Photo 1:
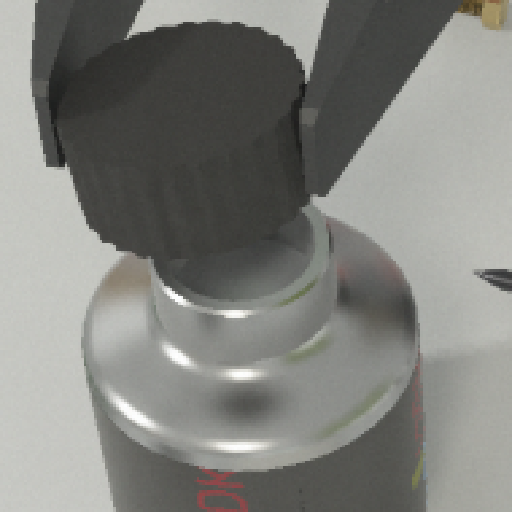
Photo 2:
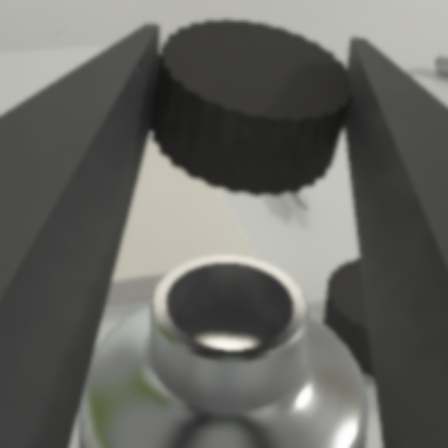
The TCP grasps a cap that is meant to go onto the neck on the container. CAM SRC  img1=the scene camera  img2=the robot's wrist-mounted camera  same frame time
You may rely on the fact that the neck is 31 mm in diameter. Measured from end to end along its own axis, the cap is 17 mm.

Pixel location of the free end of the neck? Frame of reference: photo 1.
(240, 244)
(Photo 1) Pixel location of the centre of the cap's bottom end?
(202, 182)
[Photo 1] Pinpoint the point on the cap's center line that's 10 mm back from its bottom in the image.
(188, 129)
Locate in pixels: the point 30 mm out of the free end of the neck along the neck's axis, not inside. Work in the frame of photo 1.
(223, 111)
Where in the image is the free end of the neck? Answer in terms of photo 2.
(230, 301)
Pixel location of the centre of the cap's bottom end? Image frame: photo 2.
(242, 135)
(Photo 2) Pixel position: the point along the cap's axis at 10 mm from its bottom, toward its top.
(251, 93)
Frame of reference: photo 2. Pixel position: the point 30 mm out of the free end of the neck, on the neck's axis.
(238, 165)
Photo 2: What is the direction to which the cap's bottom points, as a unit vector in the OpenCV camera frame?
[-0.18, 0.89, 0.43]
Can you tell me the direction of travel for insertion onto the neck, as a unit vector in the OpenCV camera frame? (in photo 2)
[-0.05, 0.95, 0.32]
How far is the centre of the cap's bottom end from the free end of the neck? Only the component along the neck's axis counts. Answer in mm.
29 mm
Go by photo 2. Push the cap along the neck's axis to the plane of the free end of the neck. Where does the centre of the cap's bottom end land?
(234, 256)
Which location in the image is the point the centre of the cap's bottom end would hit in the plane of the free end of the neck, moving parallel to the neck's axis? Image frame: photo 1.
(220, 308)
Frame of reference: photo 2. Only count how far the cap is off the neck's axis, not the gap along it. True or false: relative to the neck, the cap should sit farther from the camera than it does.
False
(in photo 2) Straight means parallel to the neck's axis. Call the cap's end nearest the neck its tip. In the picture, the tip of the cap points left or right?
left
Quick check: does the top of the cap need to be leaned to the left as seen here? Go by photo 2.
Yes.
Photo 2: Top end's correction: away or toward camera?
away
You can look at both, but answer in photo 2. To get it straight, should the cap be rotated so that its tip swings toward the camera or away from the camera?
Toward the camera
